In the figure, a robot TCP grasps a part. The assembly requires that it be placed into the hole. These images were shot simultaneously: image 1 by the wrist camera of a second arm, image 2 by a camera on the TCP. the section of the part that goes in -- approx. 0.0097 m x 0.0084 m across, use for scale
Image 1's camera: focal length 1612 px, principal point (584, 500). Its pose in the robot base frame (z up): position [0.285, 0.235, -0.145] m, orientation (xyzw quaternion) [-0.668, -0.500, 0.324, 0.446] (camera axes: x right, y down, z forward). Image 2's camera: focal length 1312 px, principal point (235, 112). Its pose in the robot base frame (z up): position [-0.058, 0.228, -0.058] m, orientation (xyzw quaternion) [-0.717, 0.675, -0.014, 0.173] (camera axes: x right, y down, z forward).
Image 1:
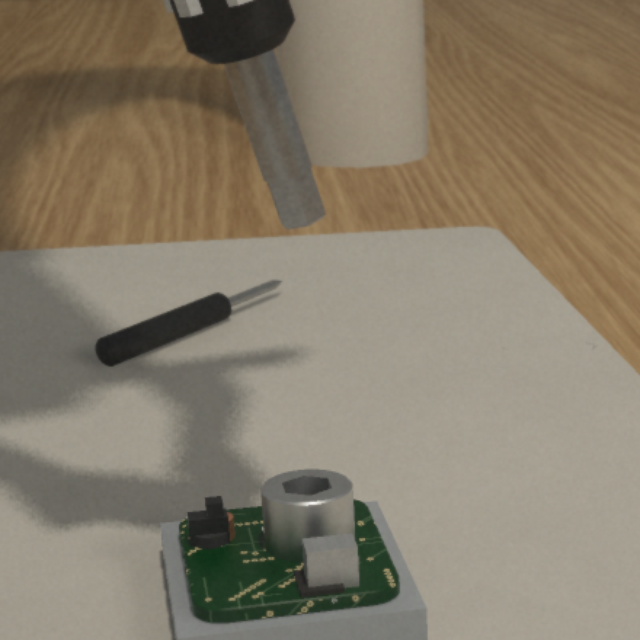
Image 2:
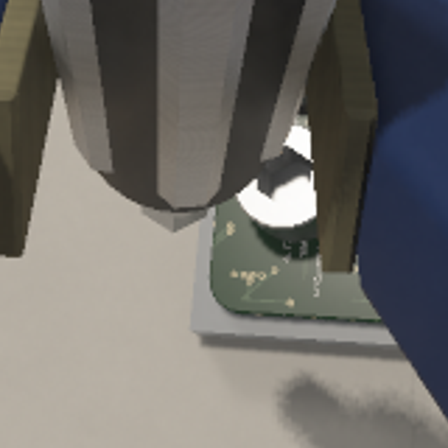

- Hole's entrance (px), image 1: (306, 485)
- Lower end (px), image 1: (304, 220)
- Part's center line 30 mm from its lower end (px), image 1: (253, 70)
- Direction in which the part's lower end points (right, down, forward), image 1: [0.23, 0.84, 0.49]
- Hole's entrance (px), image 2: (283, 175)
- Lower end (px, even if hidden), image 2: (175, 197)
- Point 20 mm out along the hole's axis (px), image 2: (260, 146)
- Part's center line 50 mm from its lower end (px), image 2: (181, 73)
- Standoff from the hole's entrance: 49.5 mm
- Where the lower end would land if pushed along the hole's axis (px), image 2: (252, 259)
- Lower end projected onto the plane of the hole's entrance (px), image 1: (317, 457)
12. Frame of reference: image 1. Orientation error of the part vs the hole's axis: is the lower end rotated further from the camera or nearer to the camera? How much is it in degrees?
Further, 5°
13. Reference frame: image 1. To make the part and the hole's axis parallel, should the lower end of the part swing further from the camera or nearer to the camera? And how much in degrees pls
Nearer, 5°
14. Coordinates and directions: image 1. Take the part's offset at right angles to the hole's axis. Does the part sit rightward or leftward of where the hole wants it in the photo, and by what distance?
Rightward, 2.4 mm
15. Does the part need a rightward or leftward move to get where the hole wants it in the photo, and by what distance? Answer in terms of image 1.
Leftward, 2.4 mm
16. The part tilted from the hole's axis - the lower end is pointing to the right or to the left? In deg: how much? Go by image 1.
Right, 15°
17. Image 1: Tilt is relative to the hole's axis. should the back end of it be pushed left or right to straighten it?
right
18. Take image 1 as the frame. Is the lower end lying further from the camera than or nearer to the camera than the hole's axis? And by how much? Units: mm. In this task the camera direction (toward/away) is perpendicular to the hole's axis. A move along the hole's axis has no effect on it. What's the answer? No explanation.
Further, 14.7 mm
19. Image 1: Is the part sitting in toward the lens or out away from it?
out
